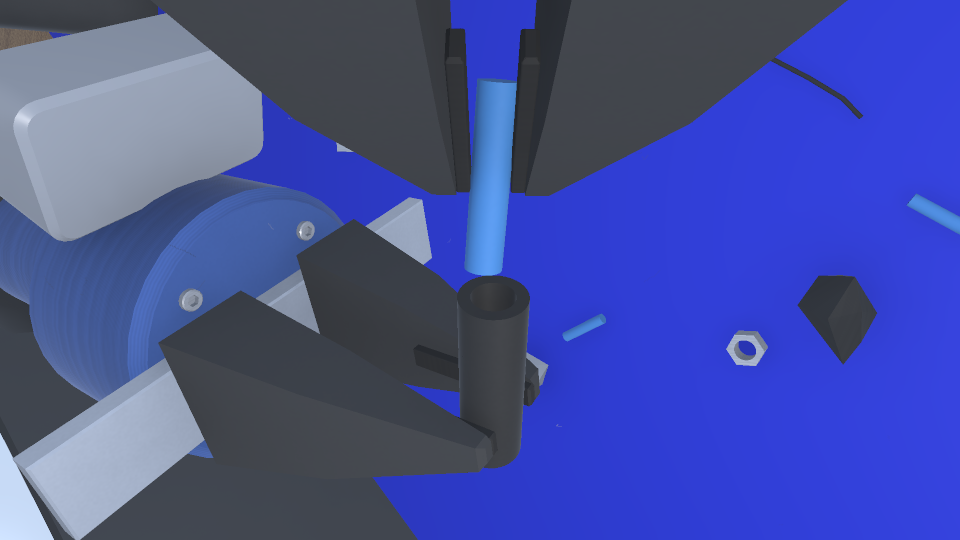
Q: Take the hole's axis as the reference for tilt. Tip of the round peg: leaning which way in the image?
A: Left
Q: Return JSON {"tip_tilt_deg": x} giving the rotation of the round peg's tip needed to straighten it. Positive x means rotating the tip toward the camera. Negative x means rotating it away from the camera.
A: {"tip_tilt_deg": -14}
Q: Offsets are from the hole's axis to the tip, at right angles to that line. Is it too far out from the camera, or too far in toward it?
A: Too far in toward the camera, 2.8 mm.
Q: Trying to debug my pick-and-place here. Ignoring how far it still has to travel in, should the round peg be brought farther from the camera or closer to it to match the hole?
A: Farther
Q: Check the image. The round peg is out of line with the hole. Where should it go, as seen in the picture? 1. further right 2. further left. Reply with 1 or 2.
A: 1
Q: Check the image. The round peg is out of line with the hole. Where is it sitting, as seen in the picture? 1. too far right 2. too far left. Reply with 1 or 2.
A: 2
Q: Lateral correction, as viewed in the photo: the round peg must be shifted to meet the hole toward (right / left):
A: Right
